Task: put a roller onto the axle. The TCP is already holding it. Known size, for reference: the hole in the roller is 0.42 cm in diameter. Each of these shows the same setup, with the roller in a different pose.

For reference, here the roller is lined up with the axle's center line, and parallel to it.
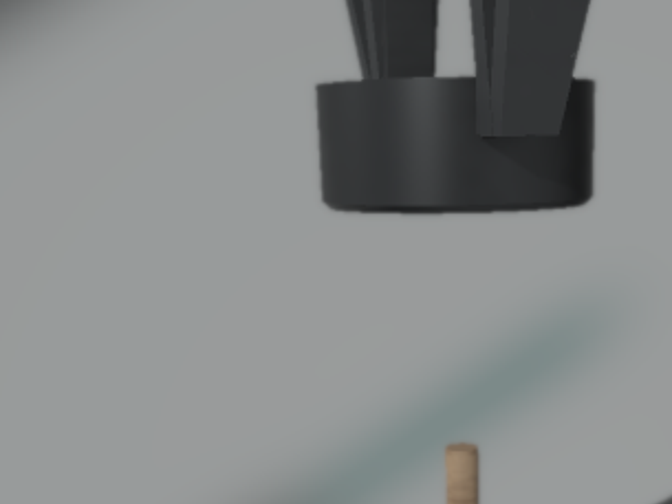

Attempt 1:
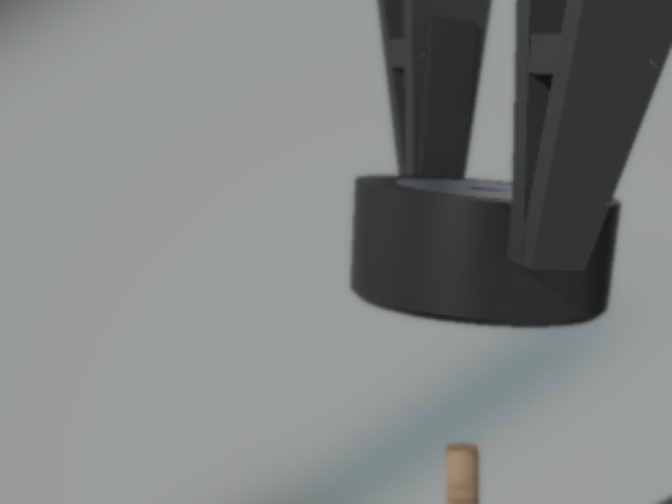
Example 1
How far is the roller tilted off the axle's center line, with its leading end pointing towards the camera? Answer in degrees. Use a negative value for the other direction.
-2
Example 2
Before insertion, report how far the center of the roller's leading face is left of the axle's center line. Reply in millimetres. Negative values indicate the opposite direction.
-2.1
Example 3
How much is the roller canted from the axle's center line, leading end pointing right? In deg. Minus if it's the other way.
-6
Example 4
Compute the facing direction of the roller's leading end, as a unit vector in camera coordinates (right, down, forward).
[-0.08, 0.93, 0.35]
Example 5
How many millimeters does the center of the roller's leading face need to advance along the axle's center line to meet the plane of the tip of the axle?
15.7 mm

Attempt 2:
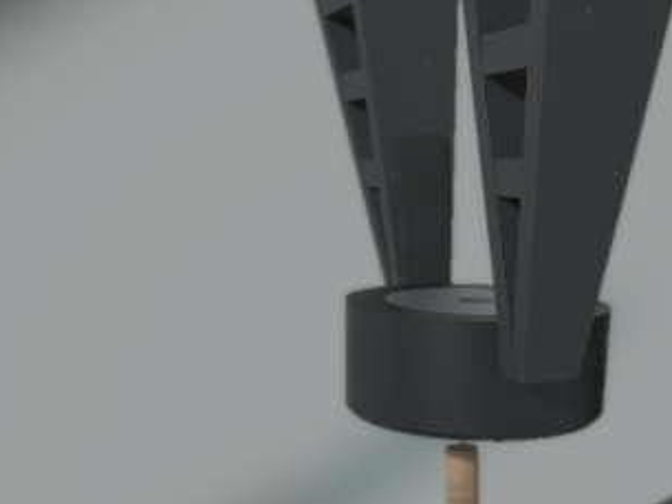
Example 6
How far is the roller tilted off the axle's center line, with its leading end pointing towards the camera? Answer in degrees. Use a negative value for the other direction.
0
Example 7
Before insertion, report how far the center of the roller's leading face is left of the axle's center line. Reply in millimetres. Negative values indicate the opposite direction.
-1.4
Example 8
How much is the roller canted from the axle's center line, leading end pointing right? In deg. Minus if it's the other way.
-3
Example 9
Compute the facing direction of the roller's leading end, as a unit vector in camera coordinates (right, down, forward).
[-0.04, 0.95, 0.32]
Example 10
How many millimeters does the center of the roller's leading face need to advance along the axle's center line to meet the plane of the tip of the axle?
4.5 mm

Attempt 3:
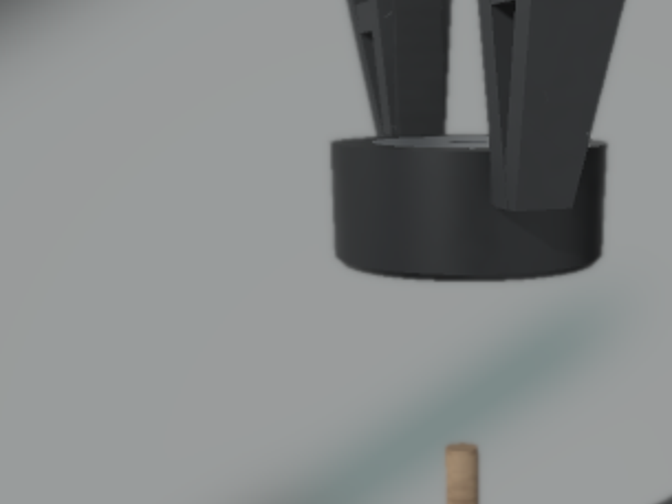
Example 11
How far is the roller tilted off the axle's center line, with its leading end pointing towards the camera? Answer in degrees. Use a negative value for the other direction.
-3
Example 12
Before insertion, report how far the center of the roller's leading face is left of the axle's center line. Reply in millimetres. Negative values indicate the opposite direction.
-1.0
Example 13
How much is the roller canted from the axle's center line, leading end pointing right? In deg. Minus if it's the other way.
-1
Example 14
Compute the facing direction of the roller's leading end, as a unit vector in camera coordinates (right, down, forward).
[0.00, 0.93, 0.37]
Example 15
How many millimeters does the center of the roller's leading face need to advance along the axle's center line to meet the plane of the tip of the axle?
20.5 mm

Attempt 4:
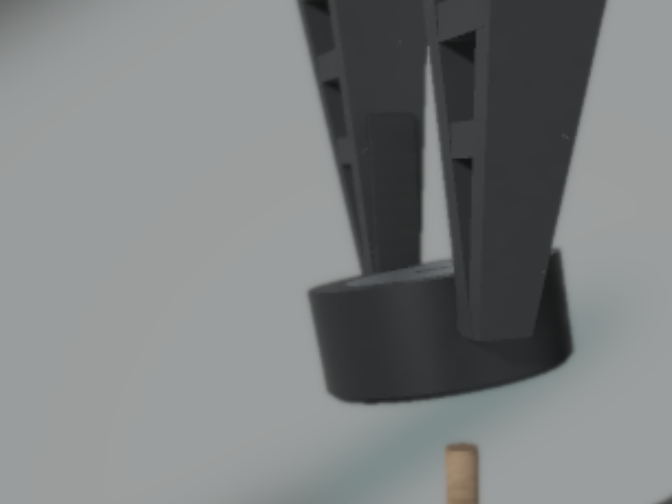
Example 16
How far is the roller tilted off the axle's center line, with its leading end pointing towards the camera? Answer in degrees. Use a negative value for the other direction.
2
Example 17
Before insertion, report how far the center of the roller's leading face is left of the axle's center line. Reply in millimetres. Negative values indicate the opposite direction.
1.0
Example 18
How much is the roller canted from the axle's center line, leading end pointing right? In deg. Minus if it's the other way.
8
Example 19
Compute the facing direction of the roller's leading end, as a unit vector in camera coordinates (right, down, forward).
[0.16, 0.95, 0.28]
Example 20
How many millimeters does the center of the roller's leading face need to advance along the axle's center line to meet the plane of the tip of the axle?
7.3 mm

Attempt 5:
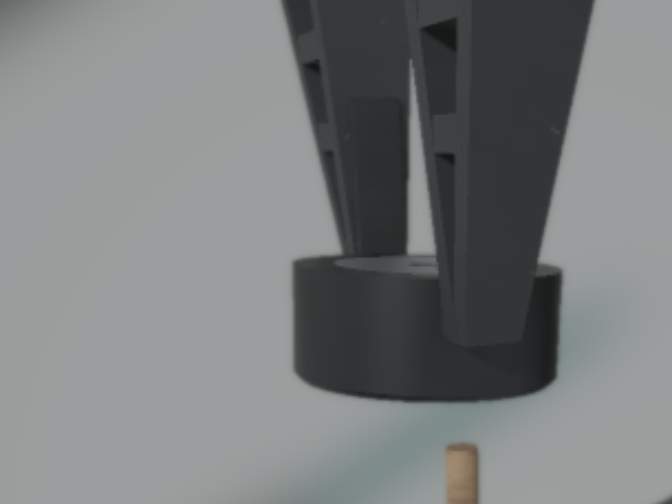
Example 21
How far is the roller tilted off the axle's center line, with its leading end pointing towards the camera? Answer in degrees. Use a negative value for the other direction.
1
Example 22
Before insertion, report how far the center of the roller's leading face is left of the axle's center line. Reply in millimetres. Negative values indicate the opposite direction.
3.8
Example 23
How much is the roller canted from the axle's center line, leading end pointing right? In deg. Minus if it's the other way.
-3
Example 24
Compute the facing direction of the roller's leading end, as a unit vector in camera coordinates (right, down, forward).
[-0.03, 0.95, 0.30]
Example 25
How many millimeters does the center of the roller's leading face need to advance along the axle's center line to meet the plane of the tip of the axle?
8.3 mm

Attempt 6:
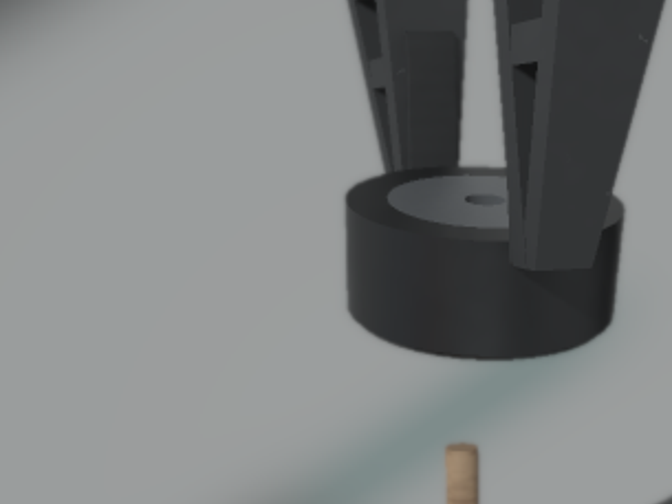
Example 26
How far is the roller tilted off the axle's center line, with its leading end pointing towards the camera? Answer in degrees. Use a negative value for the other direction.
-12
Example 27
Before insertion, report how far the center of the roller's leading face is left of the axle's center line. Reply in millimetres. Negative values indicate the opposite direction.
-2.2
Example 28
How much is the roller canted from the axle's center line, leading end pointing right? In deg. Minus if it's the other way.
-3
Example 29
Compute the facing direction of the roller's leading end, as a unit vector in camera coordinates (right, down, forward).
[-0.04, 0.86, 0.51]
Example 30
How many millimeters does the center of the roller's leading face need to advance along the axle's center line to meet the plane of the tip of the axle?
15.2 mm

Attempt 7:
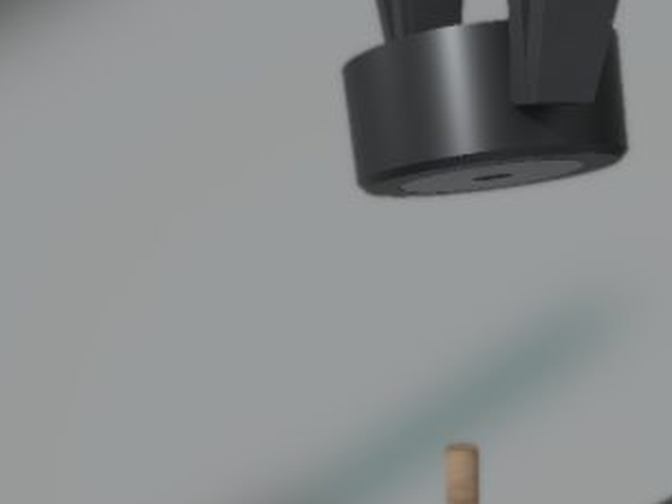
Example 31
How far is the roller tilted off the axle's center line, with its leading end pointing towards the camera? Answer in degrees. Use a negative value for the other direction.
8
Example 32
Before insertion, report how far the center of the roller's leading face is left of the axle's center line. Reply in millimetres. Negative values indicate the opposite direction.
-3.7
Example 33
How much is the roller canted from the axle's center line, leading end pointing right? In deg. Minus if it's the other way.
6
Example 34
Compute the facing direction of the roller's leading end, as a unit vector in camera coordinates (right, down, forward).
[0.12, 0.98, 0.18]
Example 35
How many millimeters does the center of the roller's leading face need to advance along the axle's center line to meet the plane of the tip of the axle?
28.8 mm
